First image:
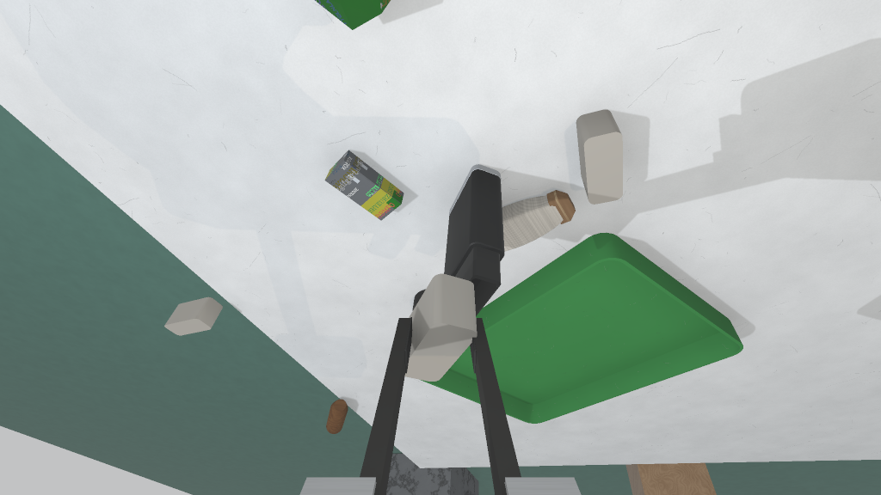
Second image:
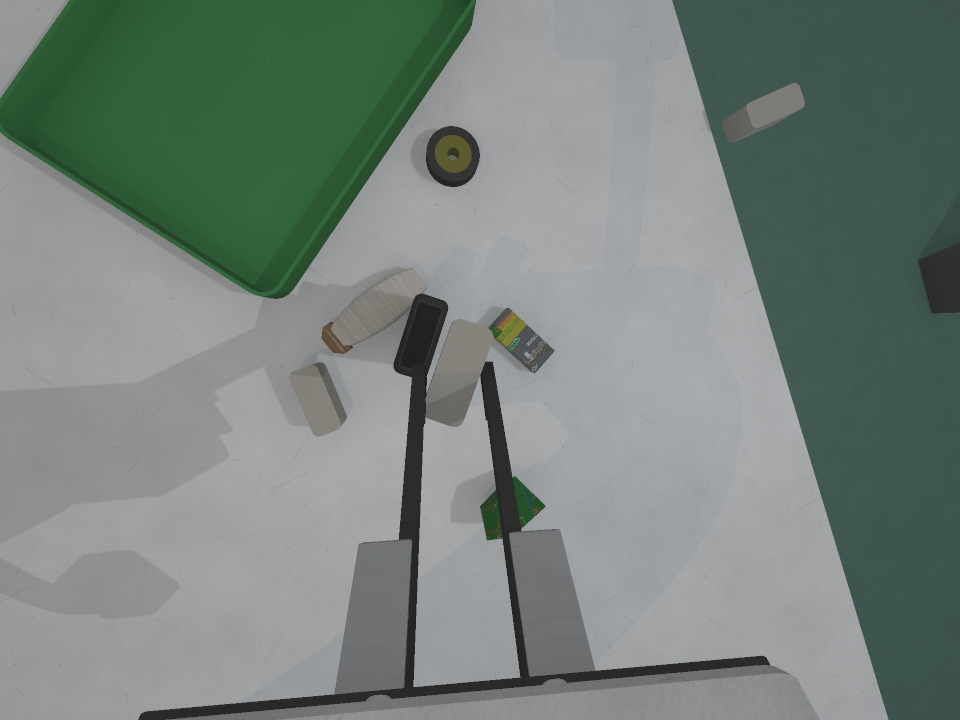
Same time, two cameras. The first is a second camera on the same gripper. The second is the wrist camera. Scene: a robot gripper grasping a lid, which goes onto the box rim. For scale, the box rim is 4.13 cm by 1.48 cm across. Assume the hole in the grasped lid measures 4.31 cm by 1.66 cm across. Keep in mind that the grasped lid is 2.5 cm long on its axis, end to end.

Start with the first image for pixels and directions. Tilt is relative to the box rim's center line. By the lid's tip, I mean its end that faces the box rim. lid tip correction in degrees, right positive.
3.7

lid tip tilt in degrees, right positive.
-3.7

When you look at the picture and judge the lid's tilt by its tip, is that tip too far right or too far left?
The tip is too far left.

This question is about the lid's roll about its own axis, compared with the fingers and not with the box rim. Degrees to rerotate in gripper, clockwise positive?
-22.1°

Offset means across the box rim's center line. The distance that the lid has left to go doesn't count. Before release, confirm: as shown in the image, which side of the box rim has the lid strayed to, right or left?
Left

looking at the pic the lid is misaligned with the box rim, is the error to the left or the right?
to the left

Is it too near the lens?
Yes

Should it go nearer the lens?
No

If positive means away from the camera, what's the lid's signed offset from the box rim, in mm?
-14.9 mm

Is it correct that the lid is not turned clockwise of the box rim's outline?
No

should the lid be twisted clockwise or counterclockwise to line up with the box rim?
counterclockwise

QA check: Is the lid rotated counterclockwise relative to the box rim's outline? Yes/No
No
